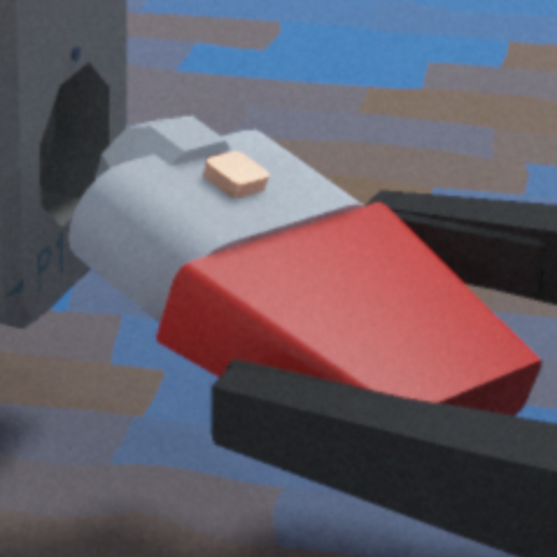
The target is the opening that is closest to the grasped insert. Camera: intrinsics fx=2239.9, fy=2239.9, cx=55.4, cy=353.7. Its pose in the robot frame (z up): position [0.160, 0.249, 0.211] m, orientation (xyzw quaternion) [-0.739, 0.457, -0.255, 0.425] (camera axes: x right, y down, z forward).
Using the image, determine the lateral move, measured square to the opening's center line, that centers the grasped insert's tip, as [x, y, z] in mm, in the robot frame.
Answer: [0.2, 0.0, 0.7]

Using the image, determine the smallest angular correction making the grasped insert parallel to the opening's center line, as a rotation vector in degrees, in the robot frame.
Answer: [-12, 0, 22]

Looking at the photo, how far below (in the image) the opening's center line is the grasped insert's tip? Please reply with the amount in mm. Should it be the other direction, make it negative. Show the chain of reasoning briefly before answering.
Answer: Leading end at (128, 161), opening at (75, 144)
Gap along the axis ≈ 8.0 mm
Pushed straight in, it lands at (74, 150)
Its miss has a component of 5.4 px toward the bottom of the picture
Scale that way ≈ 7.55 px/mm
Offset = 5.4 / 7.55 = 0.7 mm
Answer: 0.7

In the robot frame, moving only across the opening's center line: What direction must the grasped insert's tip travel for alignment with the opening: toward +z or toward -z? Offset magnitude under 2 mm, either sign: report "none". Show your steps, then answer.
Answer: Move toward the bottom of the picture ≈ -0.7 mm, along [-0.47, 0.00, -0.88]
Move away from the viewer ≈ -0.1 mm, along [0.88, 0.00, -0.47]
z: -0.7 × -0.88 + -0.1 × -0.47 = 0.7 mm
Answer: none

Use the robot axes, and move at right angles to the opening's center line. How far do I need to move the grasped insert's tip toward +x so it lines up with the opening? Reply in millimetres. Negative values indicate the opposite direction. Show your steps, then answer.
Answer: Move toward the bottom of the picture ≈ -0.7 mm, along [-0.47, 0.00, -0.88]
Move away from the viewer ≈ -0.1 mm, along [0.88, 0.00, -0.47]
x: -0.7 × -0.47 + -0.1 × 0.88 = 0.2 mm
Answer: 0.2

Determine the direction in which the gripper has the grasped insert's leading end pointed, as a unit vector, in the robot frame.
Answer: [0.37, 0.91, 0.21]

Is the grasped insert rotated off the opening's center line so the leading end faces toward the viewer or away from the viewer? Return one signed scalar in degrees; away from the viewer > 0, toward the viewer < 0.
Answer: 14

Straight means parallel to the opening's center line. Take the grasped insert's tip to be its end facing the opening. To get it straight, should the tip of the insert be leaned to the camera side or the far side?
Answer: Lean it 14° to the camera side.

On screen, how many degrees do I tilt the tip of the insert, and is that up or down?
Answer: 21°, down

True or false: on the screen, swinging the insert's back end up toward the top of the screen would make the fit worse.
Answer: False

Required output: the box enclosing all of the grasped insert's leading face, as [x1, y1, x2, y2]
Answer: [95, 122, 162, 200]

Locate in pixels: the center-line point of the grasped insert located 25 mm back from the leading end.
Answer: (260, 261)

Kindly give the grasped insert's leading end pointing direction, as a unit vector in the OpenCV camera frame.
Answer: [-0.65, -0.55, 0.53]

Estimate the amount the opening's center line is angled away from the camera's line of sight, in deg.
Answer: 66°

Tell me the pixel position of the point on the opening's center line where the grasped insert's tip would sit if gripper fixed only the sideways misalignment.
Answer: (129, 156)
